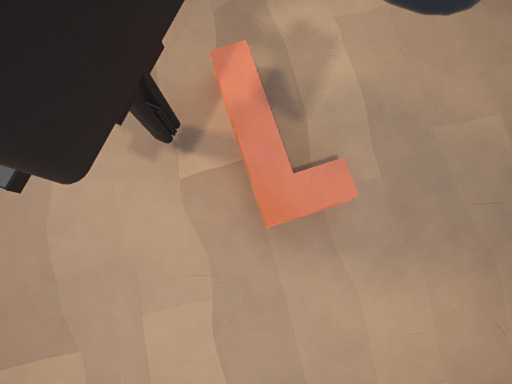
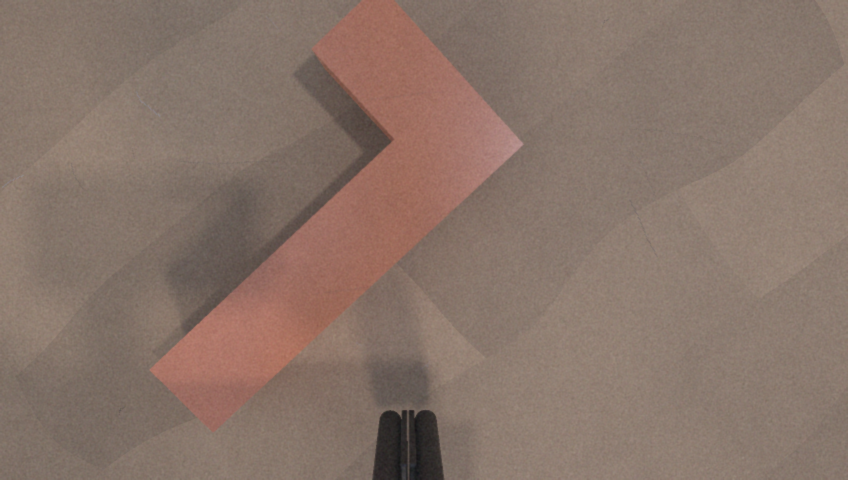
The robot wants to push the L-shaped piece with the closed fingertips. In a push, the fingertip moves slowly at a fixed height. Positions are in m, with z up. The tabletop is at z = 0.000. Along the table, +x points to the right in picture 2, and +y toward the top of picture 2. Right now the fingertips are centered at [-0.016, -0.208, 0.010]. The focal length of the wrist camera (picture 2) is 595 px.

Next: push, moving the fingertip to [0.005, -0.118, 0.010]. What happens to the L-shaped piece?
It slides, and turns counterclockwise by about 15° (seen from above).

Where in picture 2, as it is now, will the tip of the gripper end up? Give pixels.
[486, 94]

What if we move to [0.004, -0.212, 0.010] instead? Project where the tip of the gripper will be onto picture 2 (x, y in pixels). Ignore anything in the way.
[480, 445]
